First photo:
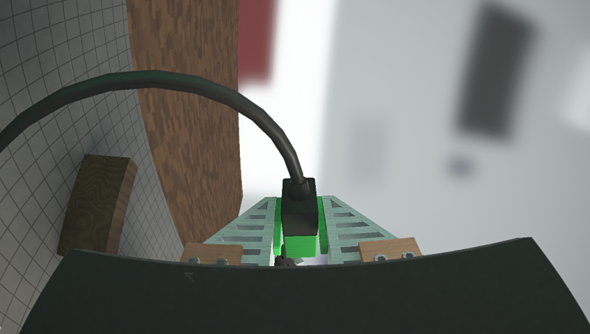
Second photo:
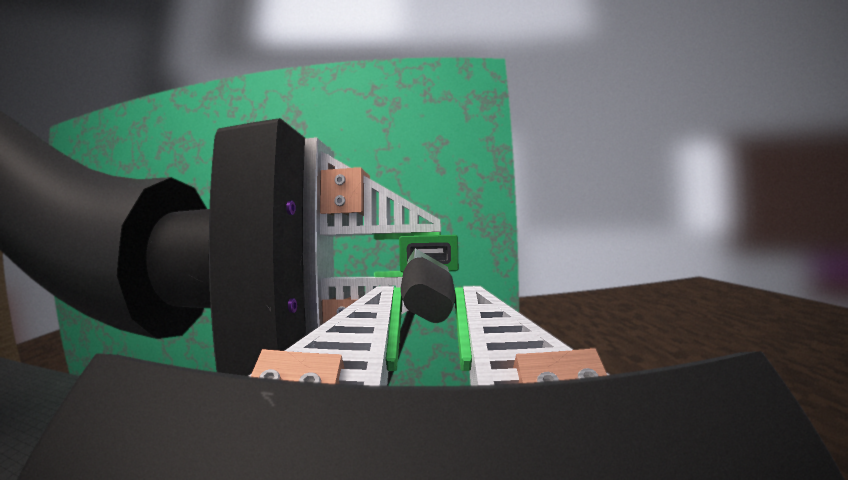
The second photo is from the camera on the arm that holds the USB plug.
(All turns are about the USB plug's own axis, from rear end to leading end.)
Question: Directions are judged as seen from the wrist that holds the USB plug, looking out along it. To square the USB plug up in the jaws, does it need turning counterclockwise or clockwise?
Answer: Counterclockwise
